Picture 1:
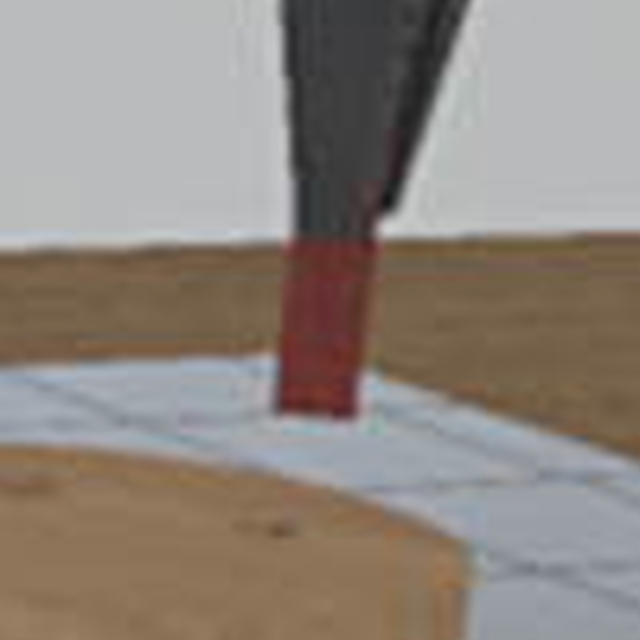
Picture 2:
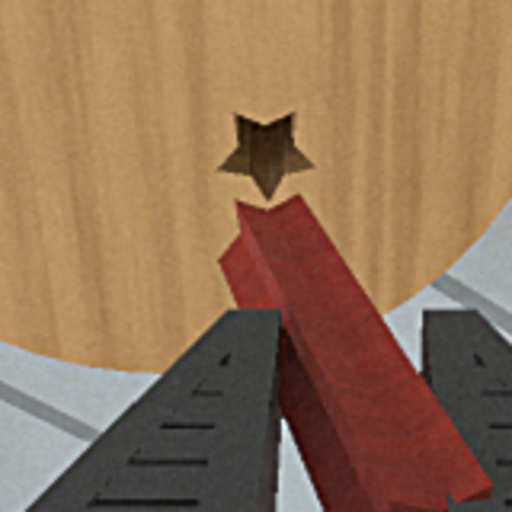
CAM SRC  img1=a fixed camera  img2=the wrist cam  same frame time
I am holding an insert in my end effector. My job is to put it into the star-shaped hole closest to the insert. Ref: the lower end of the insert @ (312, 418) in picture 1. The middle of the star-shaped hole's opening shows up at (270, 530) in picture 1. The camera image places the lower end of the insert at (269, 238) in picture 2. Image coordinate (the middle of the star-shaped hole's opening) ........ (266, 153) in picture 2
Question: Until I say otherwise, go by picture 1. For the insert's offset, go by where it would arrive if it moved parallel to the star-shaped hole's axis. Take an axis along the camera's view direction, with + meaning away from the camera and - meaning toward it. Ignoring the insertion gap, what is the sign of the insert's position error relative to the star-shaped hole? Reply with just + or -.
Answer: -
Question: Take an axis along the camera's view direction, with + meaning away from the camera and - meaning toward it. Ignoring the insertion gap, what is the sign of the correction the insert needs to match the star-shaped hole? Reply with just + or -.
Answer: +
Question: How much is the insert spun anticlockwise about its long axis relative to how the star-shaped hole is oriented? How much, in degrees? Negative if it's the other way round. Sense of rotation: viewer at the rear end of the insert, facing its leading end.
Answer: 0
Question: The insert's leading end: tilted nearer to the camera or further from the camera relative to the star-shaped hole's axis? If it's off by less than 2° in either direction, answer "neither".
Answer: Nearer
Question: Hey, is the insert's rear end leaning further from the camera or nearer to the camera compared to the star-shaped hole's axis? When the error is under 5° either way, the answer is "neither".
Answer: Further
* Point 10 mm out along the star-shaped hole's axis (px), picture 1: (282, 439)
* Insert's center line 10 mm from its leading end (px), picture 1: (323, 325)
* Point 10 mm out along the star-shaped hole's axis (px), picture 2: (268, 194)
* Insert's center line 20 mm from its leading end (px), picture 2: (321, 336)
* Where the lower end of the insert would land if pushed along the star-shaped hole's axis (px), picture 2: (267, 182)
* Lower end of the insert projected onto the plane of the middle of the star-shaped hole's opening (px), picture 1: (296, 535)
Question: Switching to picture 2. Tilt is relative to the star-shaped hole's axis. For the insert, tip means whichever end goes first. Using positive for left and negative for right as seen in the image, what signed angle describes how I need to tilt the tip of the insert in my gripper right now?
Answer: -10°
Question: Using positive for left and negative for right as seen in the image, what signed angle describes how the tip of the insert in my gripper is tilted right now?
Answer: 10°
